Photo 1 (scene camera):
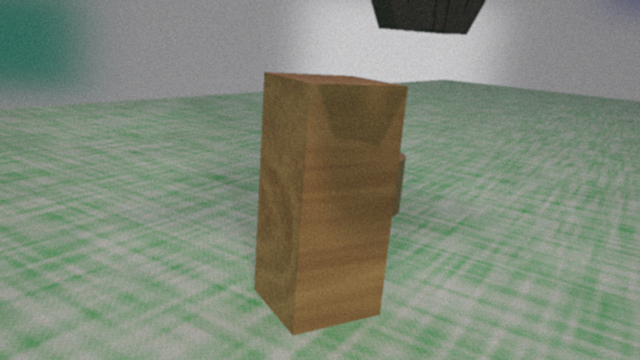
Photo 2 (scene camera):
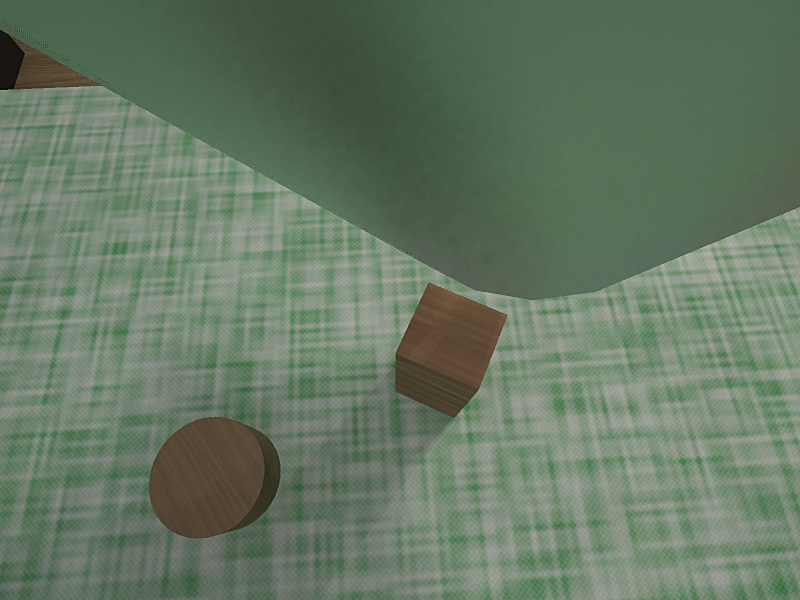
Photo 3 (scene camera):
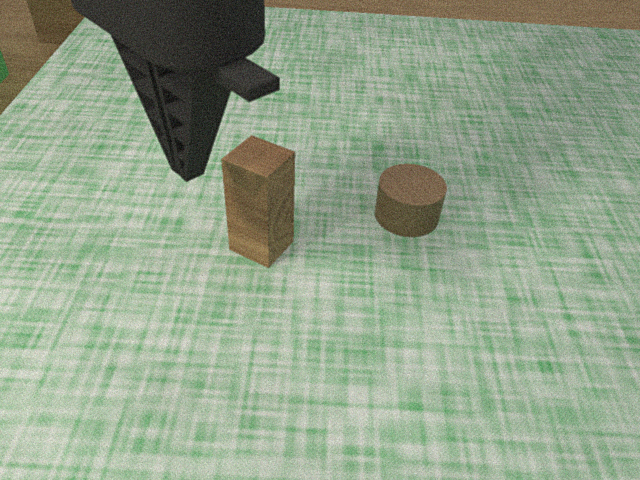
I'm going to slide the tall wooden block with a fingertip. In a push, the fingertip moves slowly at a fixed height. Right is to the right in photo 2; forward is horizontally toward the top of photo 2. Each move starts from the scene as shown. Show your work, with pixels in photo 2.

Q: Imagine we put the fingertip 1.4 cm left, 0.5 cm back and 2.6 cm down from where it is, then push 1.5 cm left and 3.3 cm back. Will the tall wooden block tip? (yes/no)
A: Center of mass: [443, 359]
Path: [483, 261] to [451, 337]
The push is 6.2 cm up, and the edge of the base is 1.5 cm past the center of mass.
Tipping takes table friction over about 0.2, and most tables have more.
Answer: yes

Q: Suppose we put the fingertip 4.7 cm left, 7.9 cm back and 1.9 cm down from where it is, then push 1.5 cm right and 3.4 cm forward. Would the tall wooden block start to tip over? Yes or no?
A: Center of mass: [443, 359]
Path: [405, 443] to [446, 348]
The push is 7.0 cm up, and the edge of the base is 1.5 cm past the center of mass.
Tipping takes table friction over about 0.2, and most tables have more.
Answer: Yes
